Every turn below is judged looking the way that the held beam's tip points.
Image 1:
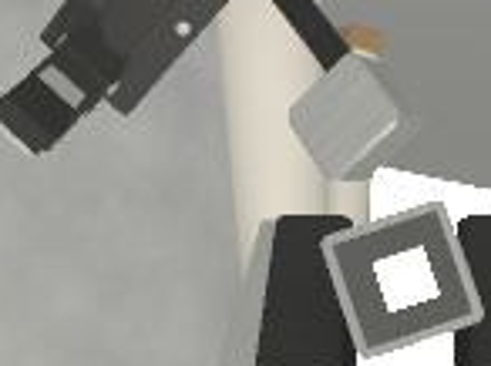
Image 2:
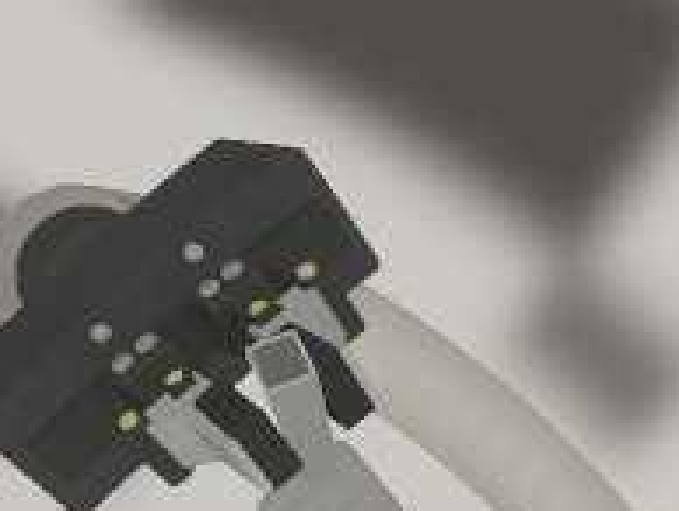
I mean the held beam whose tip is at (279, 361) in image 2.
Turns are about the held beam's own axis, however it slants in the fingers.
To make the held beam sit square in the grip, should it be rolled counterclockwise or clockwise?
clockwise
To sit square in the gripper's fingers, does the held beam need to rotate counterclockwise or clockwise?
clockwise
